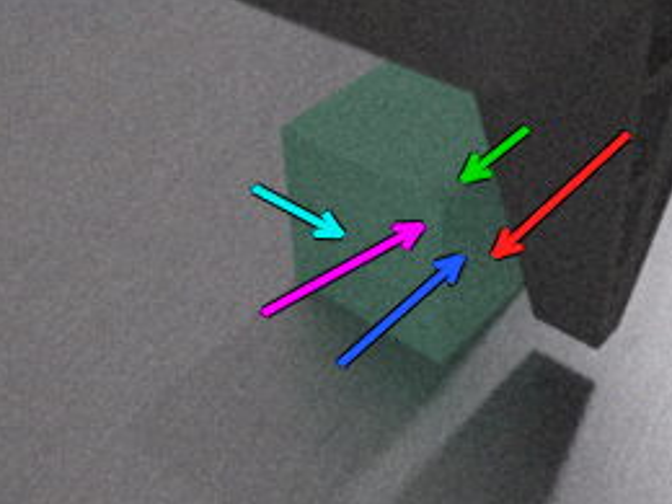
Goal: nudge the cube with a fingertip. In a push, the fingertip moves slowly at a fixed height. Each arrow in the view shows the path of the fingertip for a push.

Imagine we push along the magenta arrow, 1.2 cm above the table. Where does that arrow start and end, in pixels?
From [265, 312] to [419, 226]

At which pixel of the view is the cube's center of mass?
[423, 196]

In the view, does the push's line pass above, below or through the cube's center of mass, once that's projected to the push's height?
Through it

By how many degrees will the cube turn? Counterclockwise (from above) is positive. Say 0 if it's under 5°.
0
